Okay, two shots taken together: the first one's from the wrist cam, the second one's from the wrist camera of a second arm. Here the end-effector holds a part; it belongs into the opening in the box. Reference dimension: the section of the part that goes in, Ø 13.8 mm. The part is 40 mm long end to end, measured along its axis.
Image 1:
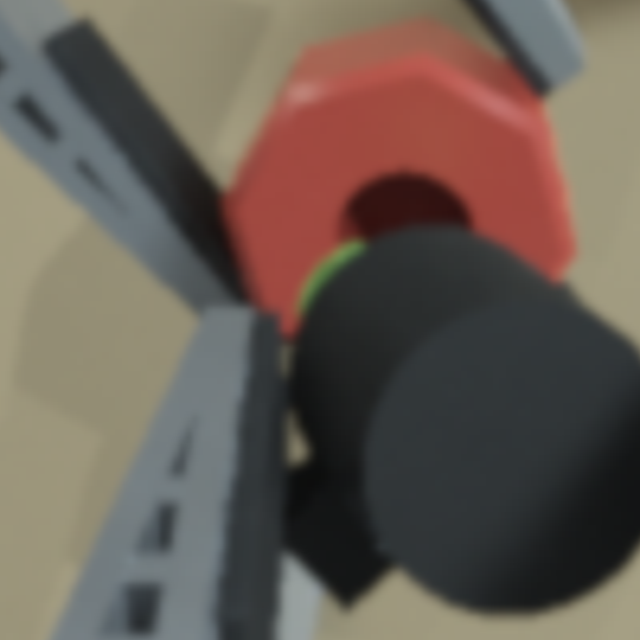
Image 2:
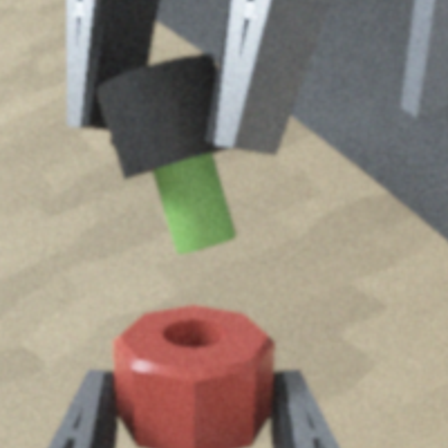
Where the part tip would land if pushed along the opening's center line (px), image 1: [372, 239]
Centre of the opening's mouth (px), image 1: [405, 239]
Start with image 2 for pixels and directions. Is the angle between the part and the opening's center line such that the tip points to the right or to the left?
Right
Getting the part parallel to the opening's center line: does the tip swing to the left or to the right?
Left
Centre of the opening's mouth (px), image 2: [194, 333]
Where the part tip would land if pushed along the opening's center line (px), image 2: [206, 337]
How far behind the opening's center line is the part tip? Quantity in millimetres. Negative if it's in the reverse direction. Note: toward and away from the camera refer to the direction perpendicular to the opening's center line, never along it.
-2
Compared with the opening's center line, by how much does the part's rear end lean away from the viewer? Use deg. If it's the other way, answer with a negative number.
14
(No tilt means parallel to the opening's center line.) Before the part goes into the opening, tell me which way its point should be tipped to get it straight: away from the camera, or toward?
Away
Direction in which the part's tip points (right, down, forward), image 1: [-0.38, -0.34, 0.86]
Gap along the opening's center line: 23 mm
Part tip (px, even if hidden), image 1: [363, 308]
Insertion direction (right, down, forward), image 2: [0.00, 0.84, 0.54]
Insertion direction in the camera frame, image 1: [-0.01, -0.34, 0.94]
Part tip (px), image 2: [206, 245]
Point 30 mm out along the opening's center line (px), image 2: [194, 211]
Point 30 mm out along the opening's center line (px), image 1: [397, 333]
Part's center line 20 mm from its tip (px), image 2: [181, 158]
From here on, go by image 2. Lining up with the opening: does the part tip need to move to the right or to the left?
Left
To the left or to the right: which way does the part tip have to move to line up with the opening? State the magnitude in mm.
Left, 3 mm
